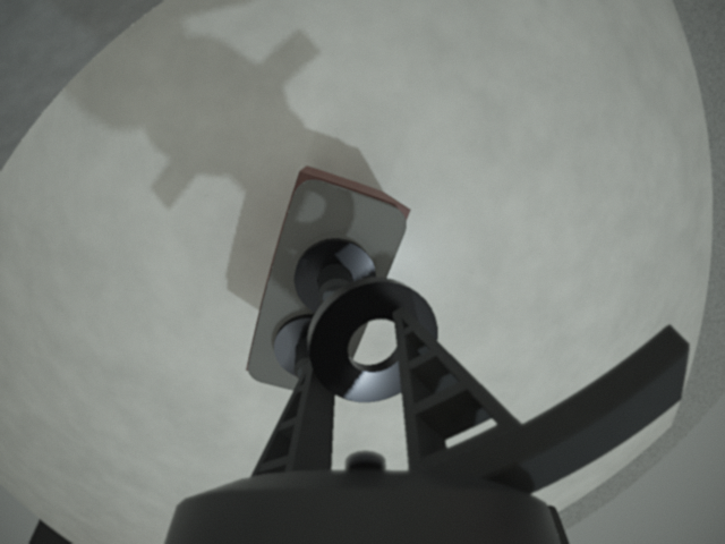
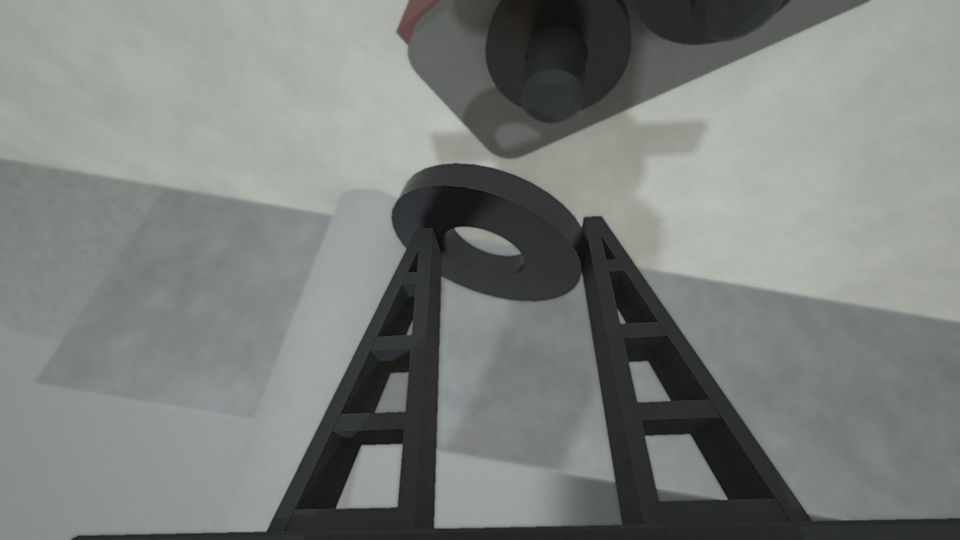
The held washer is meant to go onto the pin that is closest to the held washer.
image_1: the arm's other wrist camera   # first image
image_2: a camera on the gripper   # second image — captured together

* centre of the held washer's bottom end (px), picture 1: (372, 339)
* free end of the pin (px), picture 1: (337, 298)
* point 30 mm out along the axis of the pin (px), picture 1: (341, 335)
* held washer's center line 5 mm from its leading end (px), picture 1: (376, 346)
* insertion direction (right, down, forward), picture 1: [-0.12, -0.35, 0.93]
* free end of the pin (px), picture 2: (551, 103)
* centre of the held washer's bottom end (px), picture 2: (491, 231)
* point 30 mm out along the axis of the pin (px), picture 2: (543, 194)
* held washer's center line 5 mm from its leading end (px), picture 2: (483, 251)
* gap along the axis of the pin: 41.4 mm
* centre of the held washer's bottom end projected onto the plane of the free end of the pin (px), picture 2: (512, 99)
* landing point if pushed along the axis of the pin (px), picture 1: (357, 286)

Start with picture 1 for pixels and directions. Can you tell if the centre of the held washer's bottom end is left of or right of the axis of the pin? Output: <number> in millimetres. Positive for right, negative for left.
+9.3

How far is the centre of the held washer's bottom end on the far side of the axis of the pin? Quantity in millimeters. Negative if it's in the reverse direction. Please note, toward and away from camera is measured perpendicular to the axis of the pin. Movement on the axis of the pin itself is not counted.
-3.8

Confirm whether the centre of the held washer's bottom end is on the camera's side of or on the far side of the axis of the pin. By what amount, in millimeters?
3.8 mm to the camera's side

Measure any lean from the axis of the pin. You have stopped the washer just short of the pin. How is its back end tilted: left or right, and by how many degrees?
Right, 9°

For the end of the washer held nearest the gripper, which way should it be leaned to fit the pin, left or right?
left

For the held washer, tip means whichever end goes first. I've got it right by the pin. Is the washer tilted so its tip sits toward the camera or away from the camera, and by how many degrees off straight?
Tip away from the camera, 6°

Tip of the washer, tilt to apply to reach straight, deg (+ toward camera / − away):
6°

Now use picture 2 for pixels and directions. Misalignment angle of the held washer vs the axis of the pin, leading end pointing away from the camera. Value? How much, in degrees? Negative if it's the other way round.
-2
